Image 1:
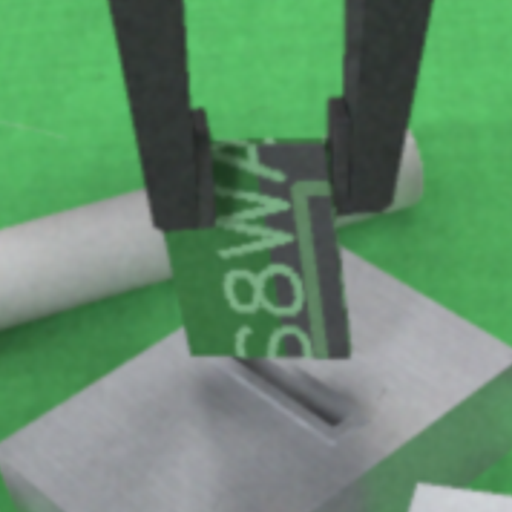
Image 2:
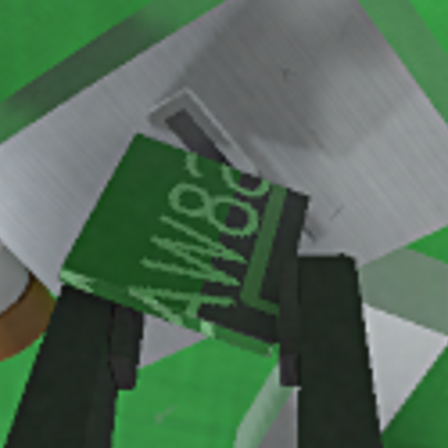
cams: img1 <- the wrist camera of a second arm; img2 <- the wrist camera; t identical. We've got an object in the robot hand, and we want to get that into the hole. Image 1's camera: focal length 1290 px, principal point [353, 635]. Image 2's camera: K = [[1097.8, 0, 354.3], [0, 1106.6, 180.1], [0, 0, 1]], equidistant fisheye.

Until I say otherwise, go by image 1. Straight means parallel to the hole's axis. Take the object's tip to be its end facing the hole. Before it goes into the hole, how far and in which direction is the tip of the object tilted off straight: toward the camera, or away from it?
7.6° toward the camera
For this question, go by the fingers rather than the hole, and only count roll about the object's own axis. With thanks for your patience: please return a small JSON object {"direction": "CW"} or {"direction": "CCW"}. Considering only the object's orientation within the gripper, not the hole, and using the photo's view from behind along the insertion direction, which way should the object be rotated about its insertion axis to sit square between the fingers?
{"direction": "CCW"}
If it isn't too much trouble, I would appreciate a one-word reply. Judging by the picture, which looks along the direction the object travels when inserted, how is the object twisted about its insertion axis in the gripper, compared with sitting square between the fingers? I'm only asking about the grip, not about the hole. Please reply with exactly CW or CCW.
CW
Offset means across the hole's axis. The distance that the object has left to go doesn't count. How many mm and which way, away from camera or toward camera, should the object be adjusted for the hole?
3.5 mm toward the camera.
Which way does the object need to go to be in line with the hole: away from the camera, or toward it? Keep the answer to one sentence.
It needs to go toward the camera.
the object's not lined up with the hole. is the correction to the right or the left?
to the right
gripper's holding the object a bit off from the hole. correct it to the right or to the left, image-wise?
to the right
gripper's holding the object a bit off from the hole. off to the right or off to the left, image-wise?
to the left
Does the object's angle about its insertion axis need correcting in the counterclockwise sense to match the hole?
No.
